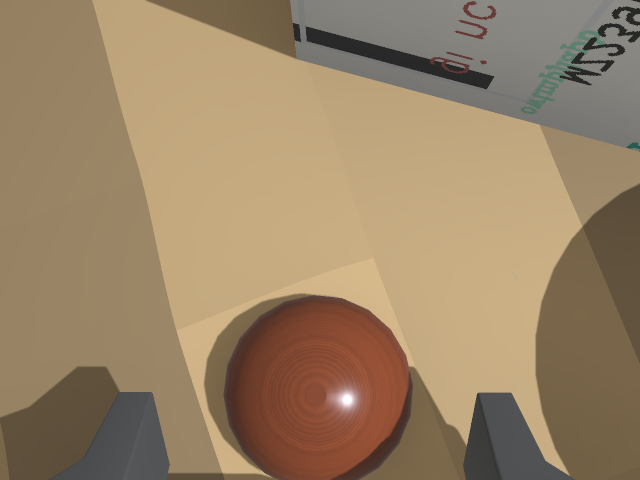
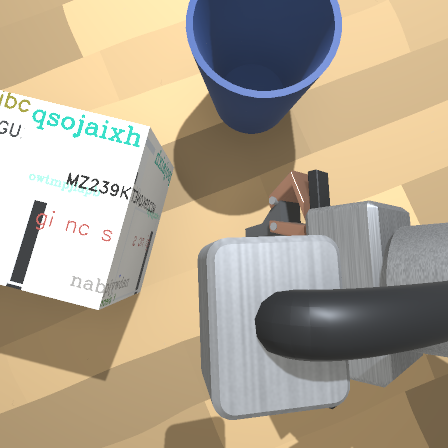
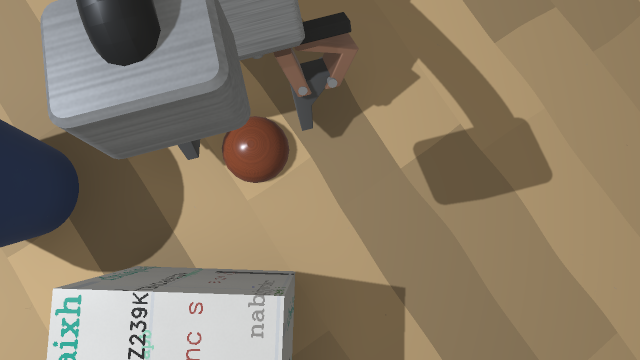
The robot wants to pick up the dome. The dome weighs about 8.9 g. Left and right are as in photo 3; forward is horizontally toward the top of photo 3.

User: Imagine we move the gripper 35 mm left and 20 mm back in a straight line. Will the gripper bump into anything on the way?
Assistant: Yes.
